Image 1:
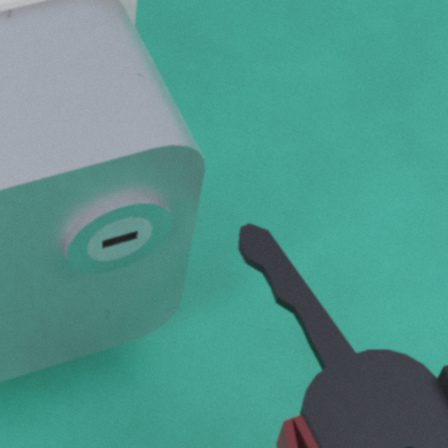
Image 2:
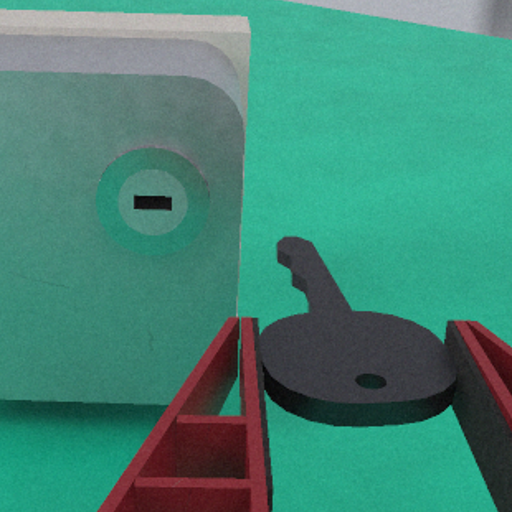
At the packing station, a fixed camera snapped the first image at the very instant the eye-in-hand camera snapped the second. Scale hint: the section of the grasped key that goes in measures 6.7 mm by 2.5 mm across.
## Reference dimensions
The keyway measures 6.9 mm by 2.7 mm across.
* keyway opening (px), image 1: [119, 239]
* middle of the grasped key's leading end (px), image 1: [244, 228]
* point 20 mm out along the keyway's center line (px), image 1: [161, 330]
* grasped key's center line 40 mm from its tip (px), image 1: [363, 398]
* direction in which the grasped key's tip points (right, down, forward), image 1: [-0.46, -0.73, 0.51]
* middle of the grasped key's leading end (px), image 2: [289, 242]
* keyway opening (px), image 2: [152, 202]
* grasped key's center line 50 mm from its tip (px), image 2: [363, 380]
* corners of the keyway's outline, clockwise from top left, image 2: [133, 195], [171, 196], [171, 210], [133, 209]
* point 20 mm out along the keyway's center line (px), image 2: [144, 243]
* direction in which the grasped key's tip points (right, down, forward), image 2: [-0.10, -0.41, 0.91]
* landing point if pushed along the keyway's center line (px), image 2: [289, 239]
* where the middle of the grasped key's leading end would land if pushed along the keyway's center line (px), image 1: [241, 222]
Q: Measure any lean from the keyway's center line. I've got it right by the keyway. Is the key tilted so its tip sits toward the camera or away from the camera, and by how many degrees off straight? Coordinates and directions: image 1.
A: Tip toward the camera, 2°
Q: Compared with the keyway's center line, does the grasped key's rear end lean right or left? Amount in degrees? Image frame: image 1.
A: right, 7 deg
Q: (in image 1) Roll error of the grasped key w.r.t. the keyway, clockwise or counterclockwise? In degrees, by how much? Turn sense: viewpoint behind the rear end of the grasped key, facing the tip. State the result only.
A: counterclockwise, 1 deg
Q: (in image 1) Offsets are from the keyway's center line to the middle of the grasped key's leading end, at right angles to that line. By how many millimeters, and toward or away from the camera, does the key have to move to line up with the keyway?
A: 14 mm toward the camera.
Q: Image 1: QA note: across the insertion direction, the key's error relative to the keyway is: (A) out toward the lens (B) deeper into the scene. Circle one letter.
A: B
